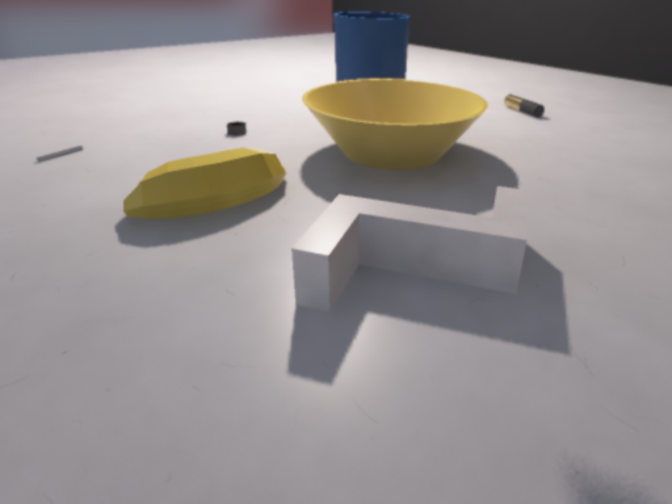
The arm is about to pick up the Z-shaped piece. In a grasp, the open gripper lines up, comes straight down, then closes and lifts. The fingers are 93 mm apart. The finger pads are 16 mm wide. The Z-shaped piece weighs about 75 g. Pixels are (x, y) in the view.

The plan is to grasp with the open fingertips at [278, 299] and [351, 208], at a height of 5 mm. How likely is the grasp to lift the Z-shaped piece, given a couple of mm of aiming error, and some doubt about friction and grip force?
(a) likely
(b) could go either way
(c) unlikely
b
